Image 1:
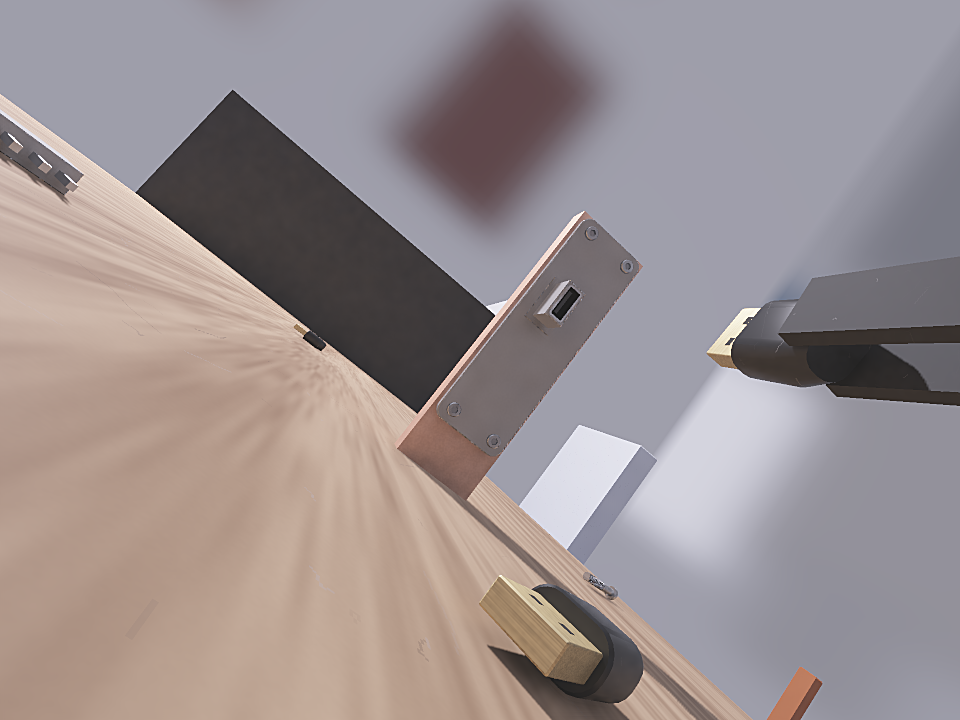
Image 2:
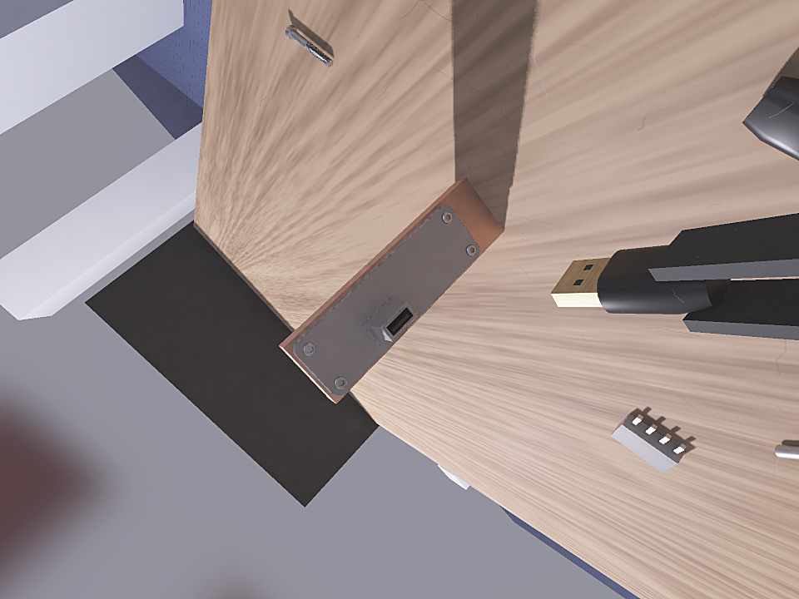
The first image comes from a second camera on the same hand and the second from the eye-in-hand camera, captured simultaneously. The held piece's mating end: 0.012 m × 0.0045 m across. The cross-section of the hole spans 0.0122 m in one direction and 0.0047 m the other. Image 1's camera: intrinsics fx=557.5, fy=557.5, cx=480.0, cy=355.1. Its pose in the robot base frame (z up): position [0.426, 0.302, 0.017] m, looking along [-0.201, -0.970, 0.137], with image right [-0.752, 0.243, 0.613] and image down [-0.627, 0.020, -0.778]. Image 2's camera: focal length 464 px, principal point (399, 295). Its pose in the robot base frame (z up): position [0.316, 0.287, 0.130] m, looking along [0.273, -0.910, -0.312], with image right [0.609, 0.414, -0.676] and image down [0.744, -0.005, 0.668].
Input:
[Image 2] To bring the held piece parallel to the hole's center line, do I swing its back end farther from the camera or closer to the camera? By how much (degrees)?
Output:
11 degrees closer
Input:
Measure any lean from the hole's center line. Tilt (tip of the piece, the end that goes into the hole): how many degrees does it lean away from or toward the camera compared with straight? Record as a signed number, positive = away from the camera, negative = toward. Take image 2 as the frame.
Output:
-11°
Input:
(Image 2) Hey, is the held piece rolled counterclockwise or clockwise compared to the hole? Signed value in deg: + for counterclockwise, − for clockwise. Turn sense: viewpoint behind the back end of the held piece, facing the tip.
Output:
0
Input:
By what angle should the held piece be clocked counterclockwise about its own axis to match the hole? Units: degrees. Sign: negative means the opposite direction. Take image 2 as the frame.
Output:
0
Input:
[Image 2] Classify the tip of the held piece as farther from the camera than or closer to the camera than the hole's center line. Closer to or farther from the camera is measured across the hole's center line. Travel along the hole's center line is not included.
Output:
farther
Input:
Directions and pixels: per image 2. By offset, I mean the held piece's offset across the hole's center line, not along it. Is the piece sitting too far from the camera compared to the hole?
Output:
Yes
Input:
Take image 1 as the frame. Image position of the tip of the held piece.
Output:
(732, 337)
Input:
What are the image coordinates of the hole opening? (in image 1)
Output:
(565, 303)
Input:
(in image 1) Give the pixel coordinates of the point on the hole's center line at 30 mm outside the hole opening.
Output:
(604, 296)
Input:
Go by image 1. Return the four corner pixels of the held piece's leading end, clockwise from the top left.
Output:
(743, 308), (759, 322), (721, 367), (705, 353)
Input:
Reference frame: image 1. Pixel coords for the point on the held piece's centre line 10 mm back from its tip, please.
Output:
(759, 339)
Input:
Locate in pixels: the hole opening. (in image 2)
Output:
(400, 321)
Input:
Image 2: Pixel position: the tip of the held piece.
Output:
(565, 283)
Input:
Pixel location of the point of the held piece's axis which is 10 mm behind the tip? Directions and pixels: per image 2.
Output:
(605, 281)
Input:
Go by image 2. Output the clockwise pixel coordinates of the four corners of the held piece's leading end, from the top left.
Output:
(572, 260), (580, 274), (557, 307), (549, 293)
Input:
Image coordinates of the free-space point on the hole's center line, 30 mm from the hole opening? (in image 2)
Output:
(435, 325)
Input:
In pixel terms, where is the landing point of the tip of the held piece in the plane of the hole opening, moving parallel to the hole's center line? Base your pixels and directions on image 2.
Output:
(405, 289)
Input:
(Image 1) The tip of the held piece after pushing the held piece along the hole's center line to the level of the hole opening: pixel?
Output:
(564, 340)
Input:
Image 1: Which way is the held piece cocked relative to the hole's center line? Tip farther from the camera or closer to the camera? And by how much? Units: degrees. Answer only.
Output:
11 degrees farther
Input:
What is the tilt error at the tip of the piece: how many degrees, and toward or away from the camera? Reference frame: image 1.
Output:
11° away from the camera
